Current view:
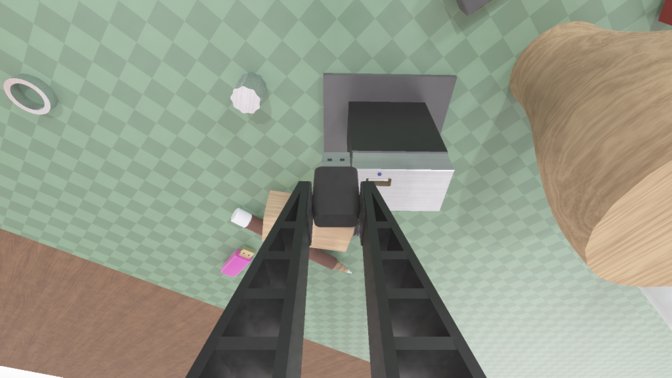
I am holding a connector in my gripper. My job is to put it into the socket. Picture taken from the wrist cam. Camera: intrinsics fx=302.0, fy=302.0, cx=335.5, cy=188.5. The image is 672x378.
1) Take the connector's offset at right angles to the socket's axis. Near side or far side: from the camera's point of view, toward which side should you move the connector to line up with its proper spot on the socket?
Far side
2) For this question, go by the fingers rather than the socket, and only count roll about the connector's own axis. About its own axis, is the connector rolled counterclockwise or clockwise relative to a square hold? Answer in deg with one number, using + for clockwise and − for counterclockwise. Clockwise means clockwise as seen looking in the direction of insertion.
0
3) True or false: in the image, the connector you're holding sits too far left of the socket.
True
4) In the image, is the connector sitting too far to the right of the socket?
No
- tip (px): [336, 155]
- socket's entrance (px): [378, 182]
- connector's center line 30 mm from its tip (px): [336, 204]
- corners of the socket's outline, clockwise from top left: [365, 178], [391, 178], [390, 186], [365, 185]
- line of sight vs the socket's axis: 42 degrees
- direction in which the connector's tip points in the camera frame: [0.00, -0.68, 0.73]
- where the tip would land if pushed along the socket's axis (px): [336, 152]
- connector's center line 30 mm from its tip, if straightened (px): [336, 204]
